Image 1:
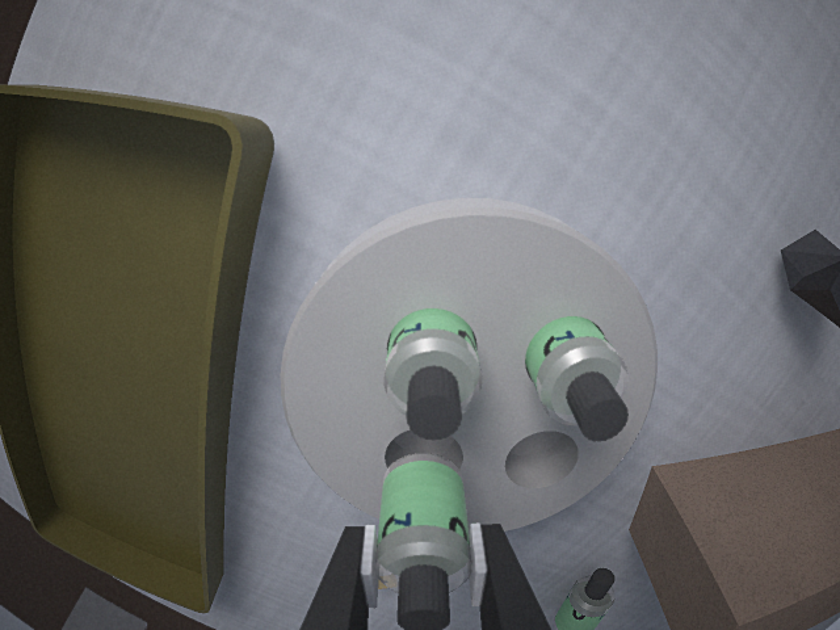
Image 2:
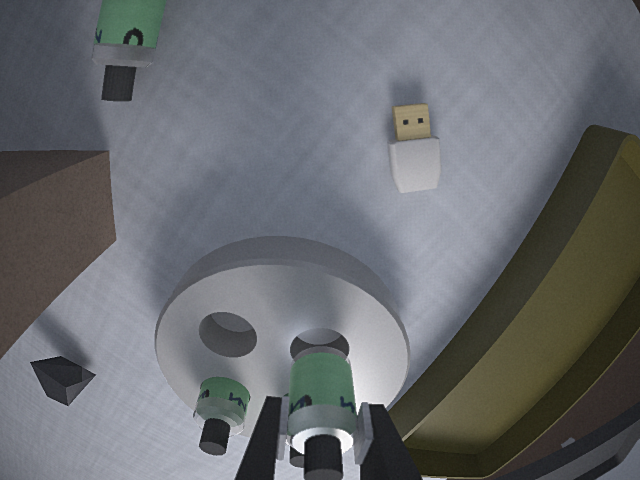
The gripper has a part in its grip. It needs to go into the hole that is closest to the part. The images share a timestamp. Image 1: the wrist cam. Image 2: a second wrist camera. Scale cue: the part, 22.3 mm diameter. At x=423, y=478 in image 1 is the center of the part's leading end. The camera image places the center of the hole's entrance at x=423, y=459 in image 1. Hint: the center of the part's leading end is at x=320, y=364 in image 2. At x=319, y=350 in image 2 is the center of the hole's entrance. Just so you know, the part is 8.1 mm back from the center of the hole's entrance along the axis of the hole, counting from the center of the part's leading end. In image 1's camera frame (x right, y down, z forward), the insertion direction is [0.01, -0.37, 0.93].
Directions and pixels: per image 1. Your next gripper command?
It's lined up and straight, so guide it straight in.
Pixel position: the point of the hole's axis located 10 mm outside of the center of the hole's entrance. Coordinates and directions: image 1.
x=423, y=481
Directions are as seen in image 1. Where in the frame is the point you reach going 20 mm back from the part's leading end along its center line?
x=423, y=530
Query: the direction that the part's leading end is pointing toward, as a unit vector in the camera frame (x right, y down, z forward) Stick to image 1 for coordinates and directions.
[0.00, -0.37, 0.93]
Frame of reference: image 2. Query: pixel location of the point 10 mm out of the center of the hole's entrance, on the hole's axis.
x=320, y=368
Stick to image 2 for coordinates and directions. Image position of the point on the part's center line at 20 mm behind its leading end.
x=321, y=406
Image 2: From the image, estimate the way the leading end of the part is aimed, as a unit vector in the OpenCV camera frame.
[-0.01, -0.42, 0.91]
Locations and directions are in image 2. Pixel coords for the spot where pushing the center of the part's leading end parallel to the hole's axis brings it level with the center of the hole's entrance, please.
x=320, y=349
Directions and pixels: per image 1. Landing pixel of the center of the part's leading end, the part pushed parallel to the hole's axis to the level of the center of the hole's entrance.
x=423, y=460
